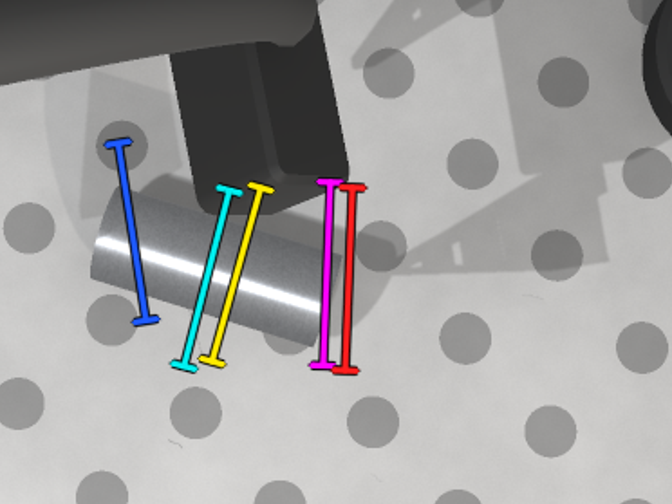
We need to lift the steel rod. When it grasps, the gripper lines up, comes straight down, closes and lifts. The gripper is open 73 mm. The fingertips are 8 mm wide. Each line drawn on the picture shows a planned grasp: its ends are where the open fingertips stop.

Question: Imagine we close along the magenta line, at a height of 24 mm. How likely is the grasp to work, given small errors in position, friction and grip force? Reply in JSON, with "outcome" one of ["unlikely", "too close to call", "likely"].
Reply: {"outcome": "unlikely"}
